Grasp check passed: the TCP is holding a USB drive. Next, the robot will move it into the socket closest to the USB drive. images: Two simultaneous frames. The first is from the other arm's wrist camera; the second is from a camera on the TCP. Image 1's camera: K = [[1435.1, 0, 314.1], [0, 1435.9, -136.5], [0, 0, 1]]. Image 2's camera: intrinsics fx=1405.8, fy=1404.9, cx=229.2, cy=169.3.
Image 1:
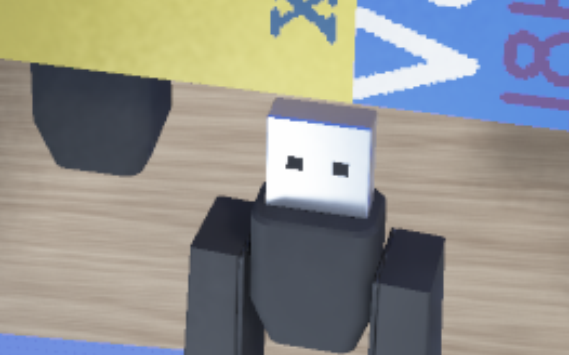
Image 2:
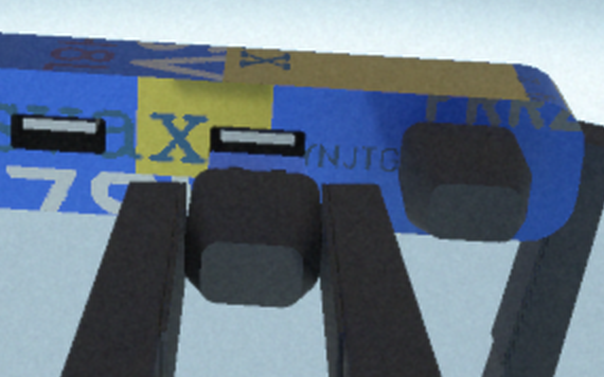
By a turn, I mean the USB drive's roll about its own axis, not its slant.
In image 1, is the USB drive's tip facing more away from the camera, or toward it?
toward
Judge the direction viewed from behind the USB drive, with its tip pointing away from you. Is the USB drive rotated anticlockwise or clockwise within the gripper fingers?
clockwise
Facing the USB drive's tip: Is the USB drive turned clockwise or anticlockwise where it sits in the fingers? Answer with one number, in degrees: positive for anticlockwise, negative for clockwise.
+2.7
